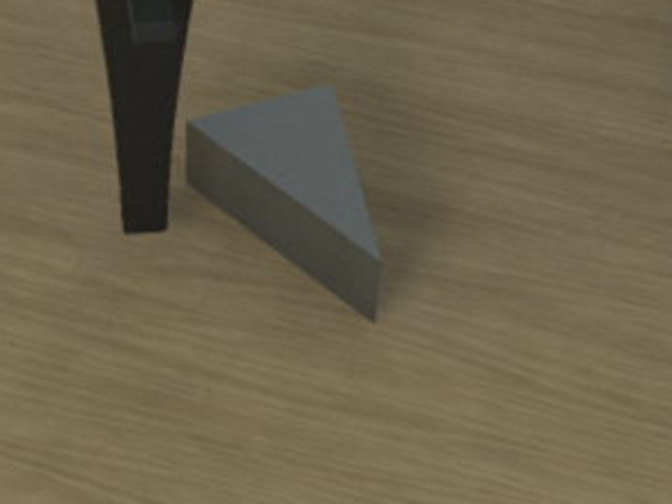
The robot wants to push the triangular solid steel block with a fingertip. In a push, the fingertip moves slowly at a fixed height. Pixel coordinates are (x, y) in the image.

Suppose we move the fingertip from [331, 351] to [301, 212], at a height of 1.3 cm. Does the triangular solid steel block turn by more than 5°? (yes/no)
yes
